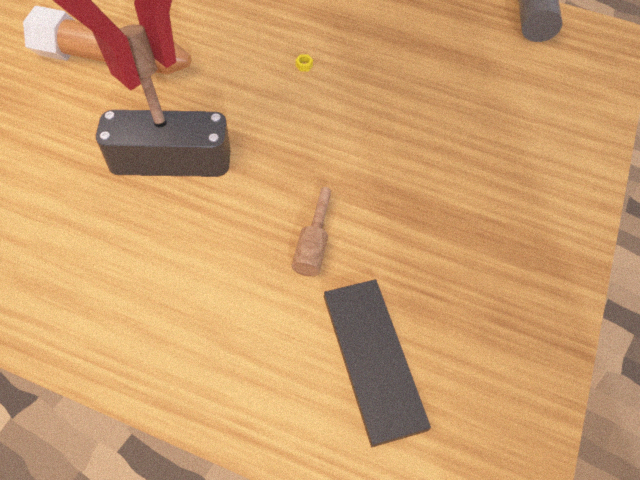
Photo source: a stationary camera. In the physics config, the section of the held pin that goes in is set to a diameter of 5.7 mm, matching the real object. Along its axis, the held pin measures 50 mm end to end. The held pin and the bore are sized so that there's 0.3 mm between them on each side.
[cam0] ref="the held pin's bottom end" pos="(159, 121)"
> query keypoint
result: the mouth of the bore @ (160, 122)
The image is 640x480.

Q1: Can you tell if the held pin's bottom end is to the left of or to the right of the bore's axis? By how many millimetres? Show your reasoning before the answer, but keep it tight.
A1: Leading end at (159, 121), bore at (160, 122)
Gap along the axis ≈ 1.0 mm
Pushed straight in, it lands at (160, 122)
Its miss has a component of 0.2 px to the left
Scale that way ≈ 1.93 px/mm
Offset = 0.2 / 1.93 = 0.1 mm
Final answer: left, 0.1 mm
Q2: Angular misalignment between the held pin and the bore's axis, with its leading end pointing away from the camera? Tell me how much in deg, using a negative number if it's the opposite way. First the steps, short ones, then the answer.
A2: If it were straight, the held pin would be seen about 43° from end-on
It's seen about 62° from end-on
Its top leans 62 - 43 = 19° further from the camera, so its leading end points nearer to the camera
Final answer: -19
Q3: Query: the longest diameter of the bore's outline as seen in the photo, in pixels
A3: 12 px
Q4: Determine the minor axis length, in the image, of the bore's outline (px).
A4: 9 px
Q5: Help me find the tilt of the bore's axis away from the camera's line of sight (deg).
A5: 43°
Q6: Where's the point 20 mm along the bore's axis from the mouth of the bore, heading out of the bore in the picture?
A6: (152, 95)
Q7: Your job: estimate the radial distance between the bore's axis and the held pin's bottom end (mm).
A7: 0.2 mm
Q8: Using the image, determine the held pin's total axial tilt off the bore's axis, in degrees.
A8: 19°
